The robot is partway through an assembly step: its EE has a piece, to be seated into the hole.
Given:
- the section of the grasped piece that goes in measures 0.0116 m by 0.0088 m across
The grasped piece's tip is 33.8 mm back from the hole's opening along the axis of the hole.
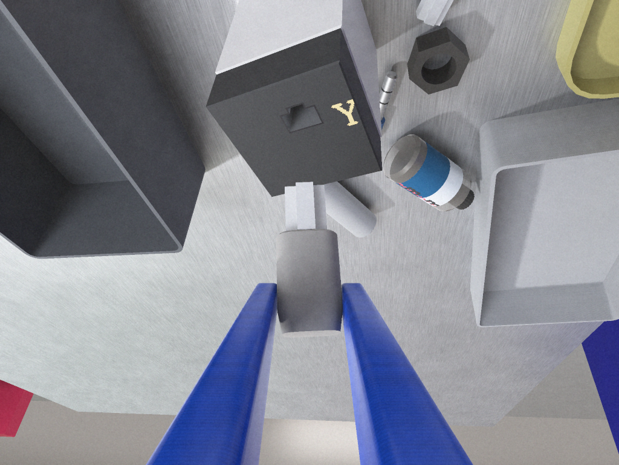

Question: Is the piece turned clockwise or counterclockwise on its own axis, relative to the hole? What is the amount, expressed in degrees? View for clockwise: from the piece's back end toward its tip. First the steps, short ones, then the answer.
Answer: Across its tip, its midline runs from (285, 191) to (323, 189)
Matched to the hole, that would run from (287, 194) to (322, 186)
So it's rolled about 23° clockwise
Answer: 23° clockwise
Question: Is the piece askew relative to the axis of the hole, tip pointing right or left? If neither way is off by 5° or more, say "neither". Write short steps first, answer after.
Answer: Tip at (304, 190)
30 mm back along its center line: (309, 288)
If it were straight, that would be at (296, 277)
The difference has a component of 14.3 px right
At about 3.76 px/mm, that's 14.3 / 3.76 = 3.8 mm
Its back end leans asin(3.8 / 30) = 7° that way, so its tip points left
Answer: left
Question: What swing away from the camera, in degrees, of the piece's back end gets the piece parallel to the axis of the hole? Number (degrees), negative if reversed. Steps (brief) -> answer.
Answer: If it were straight, the piece would be seen about 48° from end-on
It's seen about 62° from end-on
Its back end leans 62 - 48 = 14° farther from the camera, so its tip points closer to the camera
Answer: -14
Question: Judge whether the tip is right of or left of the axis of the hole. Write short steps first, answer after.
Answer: Tip at (304, 190), hole at (301, 119)
Gap along the axis ≈ 33.8 mm
Pushed straight in, it lands at (311, 117)
Its miss has a component of 9.2 px right
Scale that way ≈ 2.86 px/mm
Offset = 9.2 / 2.86 = 3.2 mm
Answer: right
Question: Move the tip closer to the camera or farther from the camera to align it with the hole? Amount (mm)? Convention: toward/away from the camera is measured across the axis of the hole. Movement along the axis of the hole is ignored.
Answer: 1.3 mm farther
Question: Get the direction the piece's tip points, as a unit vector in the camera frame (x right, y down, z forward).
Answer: [-0.05, -0.93, 0.37]
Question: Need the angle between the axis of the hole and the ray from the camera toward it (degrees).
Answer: 39
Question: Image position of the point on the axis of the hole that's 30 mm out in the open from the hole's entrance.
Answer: (294, 182)
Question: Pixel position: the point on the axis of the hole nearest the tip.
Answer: (293, 192)
